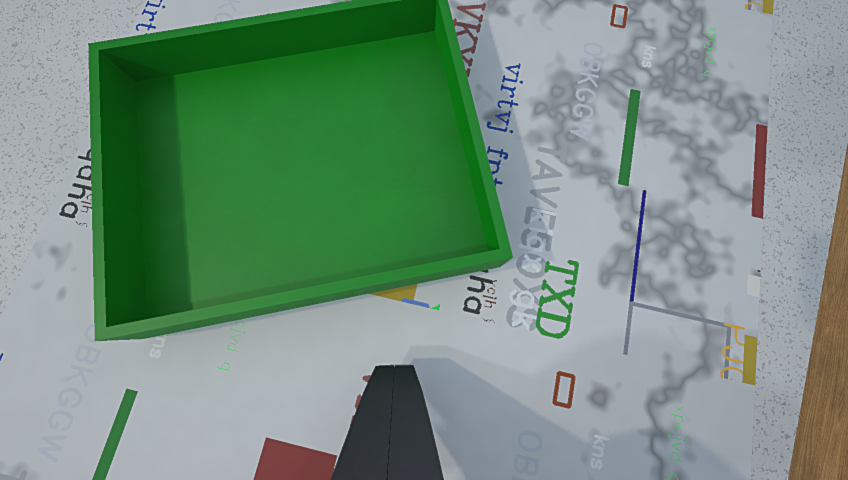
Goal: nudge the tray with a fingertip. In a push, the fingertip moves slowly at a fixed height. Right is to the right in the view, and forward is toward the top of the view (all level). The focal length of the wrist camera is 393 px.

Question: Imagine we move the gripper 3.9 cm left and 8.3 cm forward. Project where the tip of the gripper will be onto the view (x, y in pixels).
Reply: (305, 163)

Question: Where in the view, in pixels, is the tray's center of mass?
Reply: (301, 162)

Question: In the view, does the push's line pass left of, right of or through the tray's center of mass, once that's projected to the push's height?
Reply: Through it

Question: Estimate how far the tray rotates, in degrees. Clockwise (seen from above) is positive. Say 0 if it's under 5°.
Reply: 0

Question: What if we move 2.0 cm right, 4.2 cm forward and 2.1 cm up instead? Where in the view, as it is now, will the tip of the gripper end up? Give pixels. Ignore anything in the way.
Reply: (450, 250)

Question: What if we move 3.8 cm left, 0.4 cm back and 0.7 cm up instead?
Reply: (286, 385)

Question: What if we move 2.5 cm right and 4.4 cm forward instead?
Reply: (460, 255)
